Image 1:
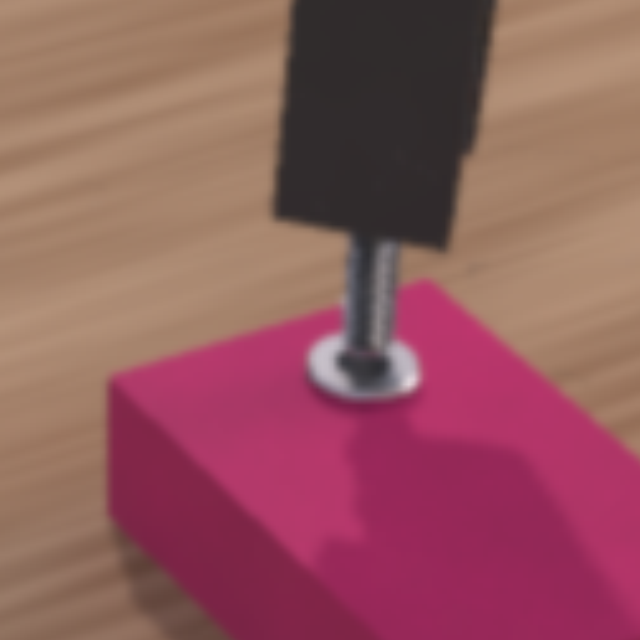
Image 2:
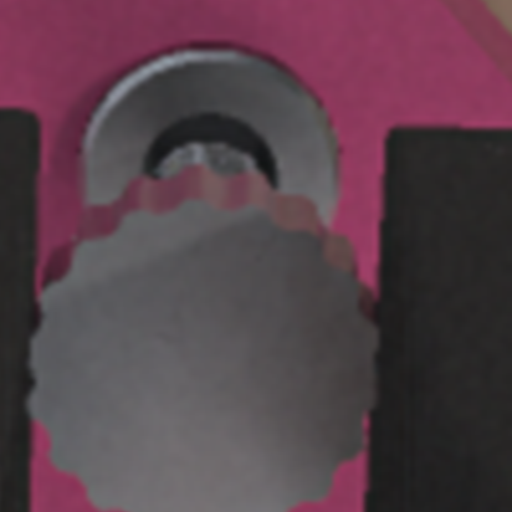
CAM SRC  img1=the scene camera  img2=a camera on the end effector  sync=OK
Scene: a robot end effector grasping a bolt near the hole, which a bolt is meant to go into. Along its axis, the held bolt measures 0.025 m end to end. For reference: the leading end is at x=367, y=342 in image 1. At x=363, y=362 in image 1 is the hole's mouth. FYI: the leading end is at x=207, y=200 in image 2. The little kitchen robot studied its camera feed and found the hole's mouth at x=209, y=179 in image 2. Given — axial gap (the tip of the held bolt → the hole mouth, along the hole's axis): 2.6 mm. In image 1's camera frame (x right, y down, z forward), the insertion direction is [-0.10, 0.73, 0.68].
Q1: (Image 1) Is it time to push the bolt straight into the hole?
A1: Yes. It's lined up and straight, so guide it straight in.
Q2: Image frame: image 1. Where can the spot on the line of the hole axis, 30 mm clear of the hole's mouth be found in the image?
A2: x=380, y=115
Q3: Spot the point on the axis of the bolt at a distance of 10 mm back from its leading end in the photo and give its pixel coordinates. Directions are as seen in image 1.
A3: x=373, y=262
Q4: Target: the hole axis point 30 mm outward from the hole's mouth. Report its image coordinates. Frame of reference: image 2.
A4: x=204, y=386
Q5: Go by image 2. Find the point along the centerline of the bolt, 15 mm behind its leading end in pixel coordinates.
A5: x=205, y=297
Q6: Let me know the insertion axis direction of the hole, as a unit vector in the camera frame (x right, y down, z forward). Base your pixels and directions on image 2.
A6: [0.03, -0.22, 0.97]
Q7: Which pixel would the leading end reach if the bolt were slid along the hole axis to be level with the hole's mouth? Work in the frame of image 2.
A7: x=207, y=185
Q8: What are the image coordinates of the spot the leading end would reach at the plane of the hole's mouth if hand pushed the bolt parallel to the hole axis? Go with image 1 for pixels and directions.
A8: x=366, y=363
